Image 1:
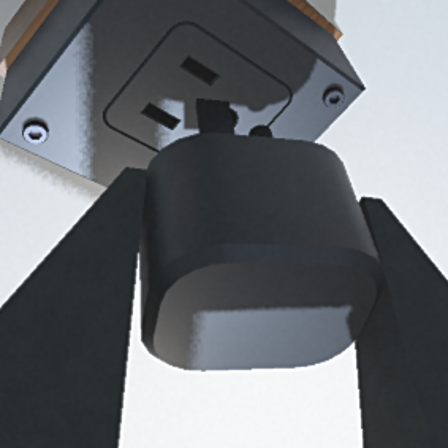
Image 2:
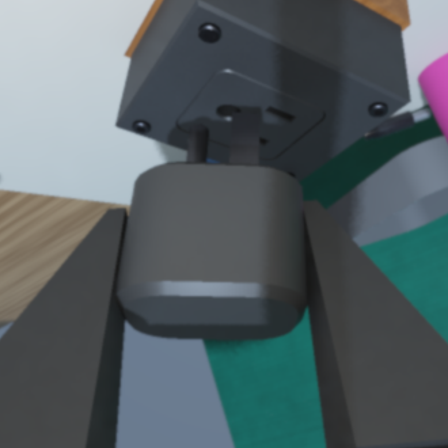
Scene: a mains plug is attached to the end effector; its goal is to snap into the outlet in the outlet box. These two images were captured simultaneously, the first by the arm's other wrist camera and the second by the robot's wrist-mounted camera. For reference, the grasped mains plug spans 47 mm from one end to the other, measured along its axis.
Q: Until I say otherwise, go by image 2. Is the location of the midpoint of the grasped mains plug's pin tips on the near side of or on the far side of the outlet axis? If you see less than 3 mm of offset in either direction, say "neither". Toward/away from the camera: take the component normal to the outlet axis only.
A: neither
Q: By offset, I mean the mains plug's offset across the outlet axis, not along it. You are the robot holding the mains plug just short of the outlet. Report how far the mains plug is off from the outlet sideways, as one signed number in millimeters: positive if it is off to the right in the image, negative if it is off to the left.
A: -6.0 mm
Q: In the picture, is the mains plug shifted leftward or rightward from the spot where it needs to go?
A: It's shifted leftward.
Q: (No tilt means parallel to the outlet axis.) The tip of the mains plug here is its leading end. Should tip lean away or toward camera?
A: toward
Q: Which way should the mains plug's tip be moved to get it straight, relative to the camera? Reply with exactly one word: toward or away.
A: toward
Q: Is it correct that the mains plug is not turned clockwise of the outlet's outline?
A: Yes
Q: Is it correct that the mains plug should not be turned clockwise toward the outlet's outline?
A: No
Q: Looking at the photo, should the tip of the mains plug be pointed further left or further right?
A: It should be pointed further right.
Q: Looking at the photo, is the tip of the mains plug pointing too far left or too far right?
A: It's pointing too far left.
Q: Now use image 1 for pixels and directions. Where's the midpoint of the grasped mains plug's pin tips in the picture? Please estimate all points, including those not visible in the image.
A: [231, 130]
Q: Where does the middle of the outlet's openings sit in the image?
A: [200, 106]
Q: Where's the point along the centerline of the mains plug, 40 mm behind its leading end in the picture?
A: [261, 286]
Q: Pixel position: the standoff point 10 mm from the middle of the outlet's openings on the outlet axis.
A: [207, 134]
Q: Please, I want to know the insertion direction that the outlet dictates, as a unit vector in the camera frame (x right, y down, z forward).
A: [-0.27, -0.56, 0.78]
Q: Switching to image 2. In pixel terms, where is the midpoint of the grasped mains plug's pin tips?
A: [223, 129]
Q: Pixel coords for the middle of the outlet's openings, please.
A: [249, 120]
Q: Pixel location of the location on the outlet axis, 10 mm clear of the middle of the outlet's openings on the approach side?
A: [246, 153]
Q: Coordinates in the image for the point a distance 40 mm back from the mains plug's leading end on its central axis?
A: [214, 287]
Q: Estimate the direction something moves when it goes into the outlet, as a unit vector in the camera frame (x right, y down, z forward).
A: [0.03, -0.85, 0.53]
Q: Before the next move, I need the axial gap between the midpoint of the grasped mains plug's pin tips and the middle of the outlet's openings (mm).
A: 4.8 mm
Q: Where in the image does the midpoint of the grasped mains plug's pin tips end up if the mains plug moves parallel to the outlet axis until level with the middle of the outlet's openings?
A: [225, 113]
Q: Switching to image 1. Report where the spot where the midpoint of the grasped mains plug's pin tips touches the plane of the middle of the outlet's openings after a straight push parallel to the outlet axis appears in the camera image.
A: [227, 116]
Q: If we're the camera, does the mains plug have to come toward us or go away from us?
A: toward us
